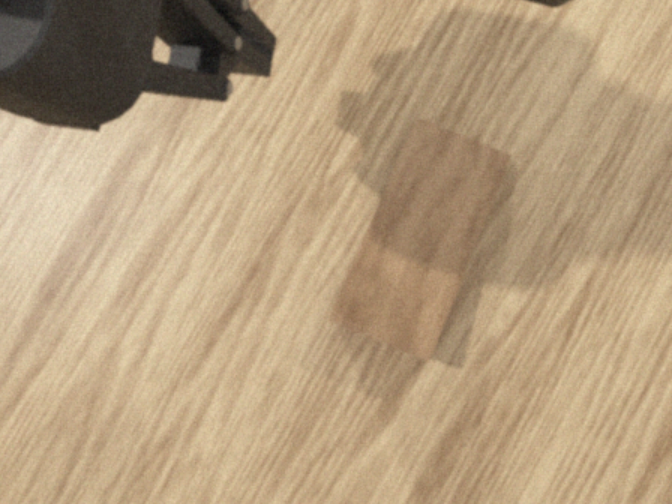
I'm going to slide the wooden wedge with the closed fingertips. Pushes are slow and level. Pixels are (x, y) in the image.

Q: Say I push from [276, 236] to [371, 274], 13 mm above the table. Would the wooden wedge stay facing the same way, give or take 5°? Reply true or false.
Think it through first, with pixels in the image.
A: In the image, it goes mostly right.
The center of mass is at [412, 262].
The push's line passes below the center of mass.
Pushing right, below the center of mass, turns it counterclockwise.
Answer: false
